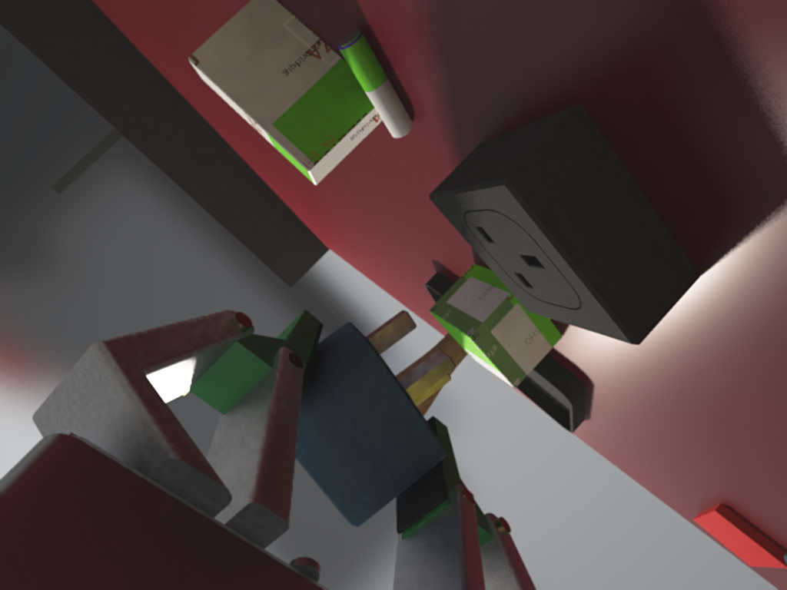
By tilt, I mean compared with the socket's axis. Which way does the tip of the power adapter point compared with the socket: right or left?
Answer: Right
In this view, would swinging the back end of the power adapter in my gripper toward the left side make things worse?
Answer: Yes
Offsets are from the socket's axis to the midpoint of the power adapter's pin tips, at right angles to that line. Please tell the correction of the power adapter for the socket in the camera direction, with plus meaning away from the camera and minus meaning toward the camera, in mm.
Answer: +3 mm
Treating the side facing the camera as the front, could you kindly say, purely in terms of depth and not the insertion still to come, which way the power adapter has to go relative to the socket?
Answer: Toward the back
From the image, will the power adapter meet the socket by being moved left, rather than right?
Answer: Yes
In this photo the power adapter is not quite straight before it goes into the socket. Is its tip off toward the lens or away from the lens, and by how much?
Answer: Away from the lens, 5°
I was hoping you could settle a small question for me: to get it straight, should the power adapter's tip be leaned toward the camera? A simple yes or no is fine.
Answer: Yes
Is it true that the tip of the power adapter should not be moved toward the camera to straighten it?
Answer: No
